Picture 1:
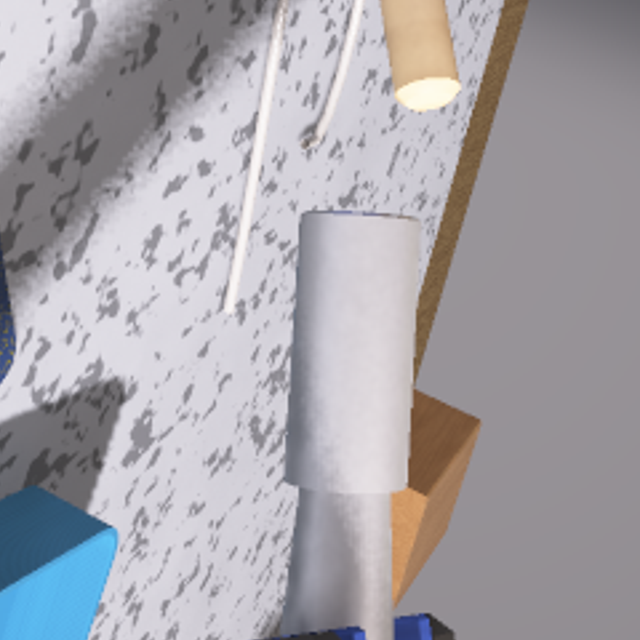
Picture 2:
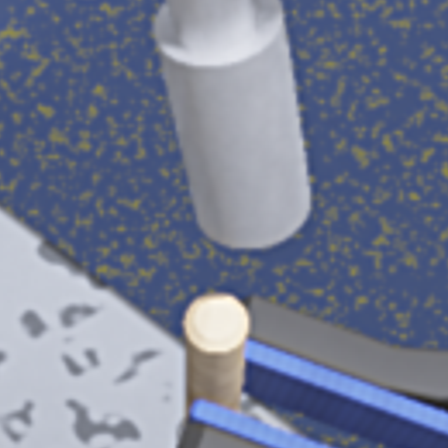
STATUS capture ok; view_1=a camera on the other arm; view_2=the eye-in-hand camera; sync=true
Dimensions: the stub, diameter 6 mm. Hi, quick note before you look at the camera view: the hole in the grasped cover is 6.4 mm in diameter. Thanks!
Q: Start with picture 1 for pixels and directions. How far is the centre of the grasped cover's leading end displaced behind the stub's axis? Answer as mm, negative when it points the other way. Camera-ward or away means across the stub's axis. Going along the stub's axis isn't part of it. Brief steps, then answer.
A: Picture 1: leading end at (360, 215), stub at (429, 101)
Picture 2: leading end at (253, 206), stub at (216, 319)
Let g be the gap along the axis, d the offset away from picture 1's camera, and s the offset to the right in picture 1
s ≈ -7.6 mm
In picture 1 it looks 8.8 mm out along the axis: 0.93 g + 0.37 d + 0.01 s = 8.8
In picture 2 it looks 2.8 mm across the axis (right is positive): -0.98 d - 0.21 s = 2.8
Solving: g = 10.0 mm, d = -1.2 mm
=> -1.2
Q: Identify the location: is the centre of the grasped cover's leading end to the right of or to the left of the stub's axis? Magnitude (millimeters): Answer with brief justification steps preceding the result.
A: Leading end at (360, 215), stub at (429, 101)
Gap along the axis ≈ 10.1 mm
Pushed straight on, it lands at (345, 109)
Its miss has a component of 84.1 px to the left
Scale that way ≈ 11.09 px/mm
Offset = 84.1 / 11.09 = 7.6 mm
=> left, 7.6 mm
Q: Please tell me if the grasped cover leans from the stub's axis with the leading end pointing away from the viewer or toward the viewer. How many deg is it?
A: toward, 13°
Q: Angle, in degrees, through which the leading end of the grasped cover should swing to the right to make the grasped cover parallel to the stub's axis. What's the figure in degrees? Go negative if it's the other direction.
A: -12
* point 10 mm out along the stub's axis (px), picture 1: (446, 205)
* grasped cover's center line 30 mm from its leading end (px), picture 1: (340, 568)
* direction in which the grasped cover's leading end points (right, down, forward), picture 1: [0.06, -0.99, 0.10]
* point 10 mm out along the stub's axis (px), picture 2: (218, 276)
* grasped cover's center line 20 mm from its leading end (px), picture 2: (223, 46)
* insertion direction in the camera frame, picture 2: [0.02, 0.43, 0.90]
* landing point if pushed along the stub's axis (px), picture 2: (249, 252)
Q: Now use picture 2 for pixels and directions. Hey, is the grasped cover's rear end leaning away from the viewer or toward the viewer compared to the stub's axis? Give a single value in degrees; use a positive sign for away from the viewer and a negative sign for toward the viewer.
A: +14
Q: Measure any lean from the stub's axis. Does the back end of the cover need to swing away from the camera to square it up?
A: No
